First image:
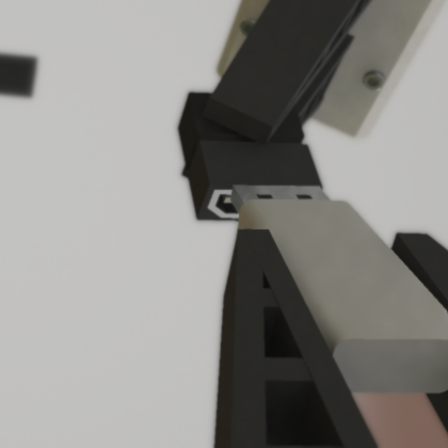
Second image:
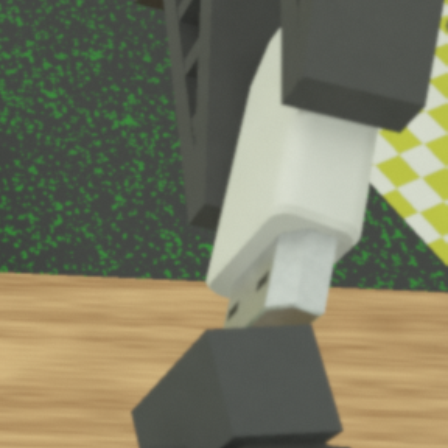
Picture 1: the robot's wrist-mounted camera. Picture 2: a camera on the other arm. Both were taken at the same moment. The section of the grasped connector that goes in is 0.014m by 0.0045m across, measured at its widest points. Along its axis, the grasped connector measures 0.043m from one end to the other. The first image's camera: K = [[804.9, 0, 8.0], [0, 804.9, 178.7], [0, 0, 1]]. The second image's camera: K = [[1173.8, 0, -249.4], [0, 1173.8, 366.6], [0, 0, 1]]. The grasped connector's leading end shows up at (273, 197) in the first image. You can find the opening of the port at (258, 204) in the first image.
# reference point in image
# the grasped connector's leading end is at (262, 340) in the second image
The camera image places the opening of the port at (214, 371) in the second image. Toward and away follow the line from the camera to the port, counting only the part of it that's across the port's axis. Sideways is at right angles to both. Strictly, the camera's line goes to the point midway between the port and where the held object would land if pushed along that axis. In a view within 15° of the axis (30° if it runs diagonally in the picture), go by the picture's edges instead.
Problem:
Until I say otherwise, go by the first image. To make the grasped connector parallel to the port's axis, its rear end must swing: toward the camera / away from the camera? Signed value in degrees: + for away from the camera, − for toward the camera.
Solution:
23
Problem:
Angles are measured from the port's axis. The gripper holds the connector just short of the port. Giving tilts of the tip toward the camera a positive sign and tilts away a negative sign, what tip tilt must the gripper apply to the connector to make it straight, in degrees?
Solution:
+23°
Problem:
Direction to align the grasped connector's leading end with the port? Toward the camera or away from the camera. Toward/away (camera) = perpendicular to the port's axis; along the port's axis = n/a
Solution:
Away
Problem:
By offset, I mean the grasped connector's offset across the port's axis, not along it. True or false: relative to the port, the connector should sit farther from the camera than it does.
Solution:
True
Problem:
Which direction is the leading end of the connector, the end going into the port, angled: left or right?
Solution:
left
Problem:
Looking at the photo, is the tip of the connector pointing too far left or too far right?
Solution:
It's pointing too far left.
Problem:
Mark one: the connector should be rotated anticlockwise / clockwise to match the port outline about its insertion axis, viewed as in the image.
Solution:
clockwise
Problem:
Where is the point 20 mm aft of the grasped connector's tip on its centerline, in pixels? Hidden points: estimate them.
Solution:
(318, 260)
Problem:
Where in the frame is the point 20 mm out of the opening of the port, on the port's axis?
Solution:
(286, 307)
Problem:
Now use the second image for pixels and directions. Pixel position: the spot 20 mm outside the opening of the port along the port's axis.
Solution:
(168, 191)
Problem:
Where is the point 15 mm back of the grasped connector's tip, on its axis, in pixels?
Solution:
(287, 218)
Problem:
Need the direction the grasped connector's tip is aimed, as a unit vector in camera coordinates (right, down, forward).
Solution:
[-0.35, 0.84, -0.42]
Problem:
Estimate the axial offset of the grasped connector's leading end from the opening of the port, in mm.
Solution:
3
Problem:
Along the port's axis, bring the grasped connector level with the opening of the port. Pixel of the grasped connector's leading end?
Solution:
(270, 367)
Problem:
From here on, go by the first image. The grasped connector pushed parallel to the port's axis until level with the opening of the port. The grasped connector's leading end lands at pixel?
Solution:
(269, 184)
